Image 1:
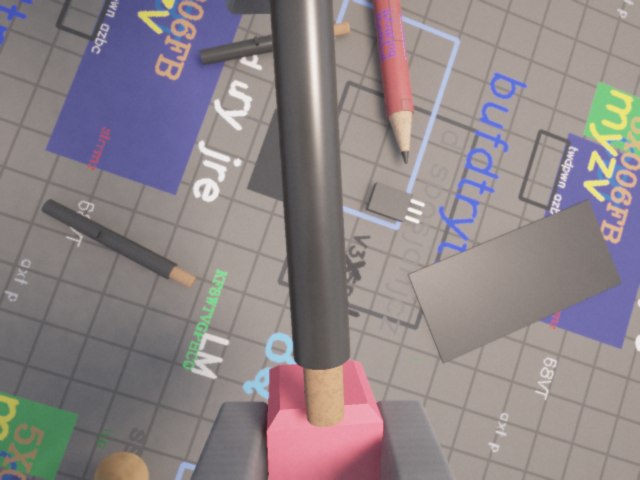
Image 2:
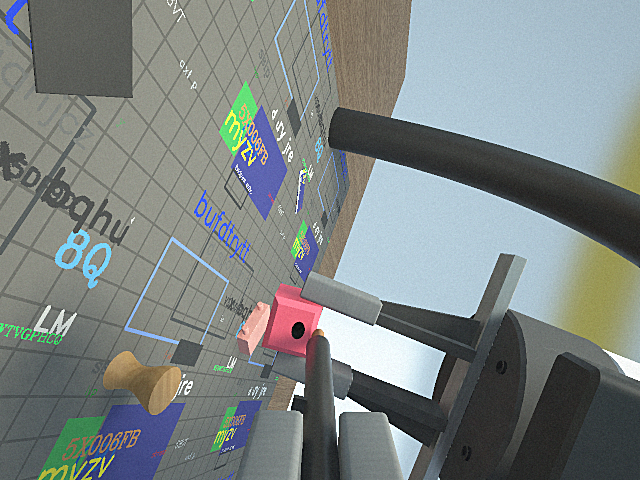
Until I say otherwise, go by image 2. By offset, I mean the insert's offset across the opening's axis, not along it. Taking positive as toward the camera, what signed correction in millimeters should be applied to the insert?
+2.2 mm
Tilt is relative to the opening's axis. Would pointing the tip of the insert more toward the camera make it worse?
Yes
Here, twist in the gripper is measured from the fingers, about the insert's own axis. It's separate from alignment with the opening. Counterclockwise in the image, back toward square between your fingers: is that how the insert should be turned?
Yes
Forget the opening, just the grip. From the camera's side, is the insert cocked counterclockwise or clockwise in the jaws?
clockwise
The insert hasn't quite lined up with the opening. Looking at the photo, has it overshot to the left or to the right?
It has overshot to the right.
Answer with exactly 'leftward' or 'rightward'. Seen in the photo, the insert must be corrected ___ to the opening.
leftward
